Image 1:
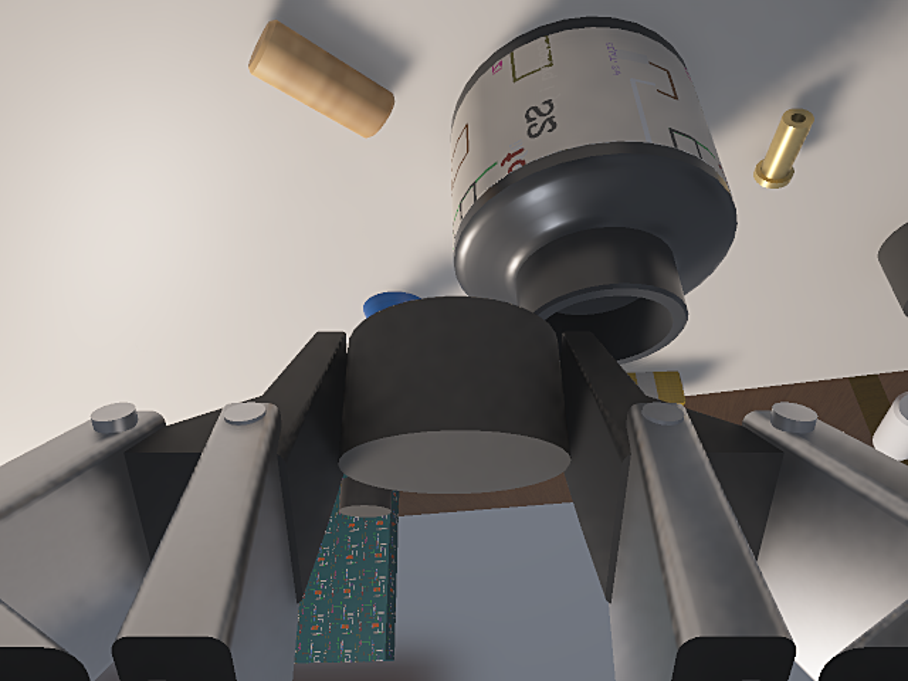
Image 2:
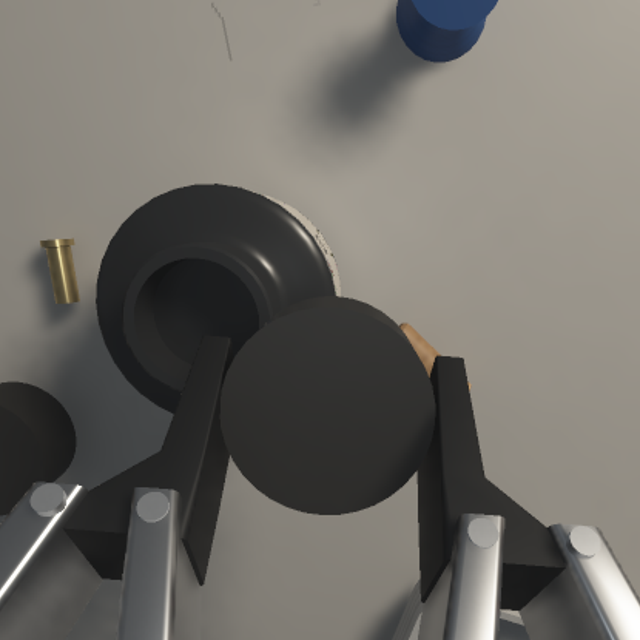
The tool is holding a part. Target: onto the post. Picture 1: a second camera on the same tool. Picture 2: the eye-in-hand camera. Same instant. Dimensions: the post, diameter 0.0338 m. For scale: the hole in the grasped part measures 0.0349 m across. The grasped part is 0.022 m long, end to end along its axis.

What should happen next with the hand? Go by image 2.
Move the part 29.9 mm to the left and 12.2 mm toward the top of the picture. Then push it straight on.
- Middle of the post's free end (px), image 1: (602, 333)
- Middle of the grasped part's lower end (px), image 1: (453, 350)
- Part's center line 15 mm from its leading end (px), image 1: (454, 428)
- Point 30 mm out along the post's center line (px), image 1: (627, 477)
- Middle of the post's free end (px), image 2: (196, 322)
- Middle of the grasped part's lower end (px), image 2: (331, 386)
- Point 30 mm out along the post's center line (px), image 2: (151, 349)
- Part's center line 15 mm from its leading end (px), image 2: (328, 405)
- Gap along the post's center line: 8.5 mm
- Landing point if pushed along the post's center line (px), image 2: (332, 376)
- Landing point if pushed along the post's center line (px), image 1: (452, 311)
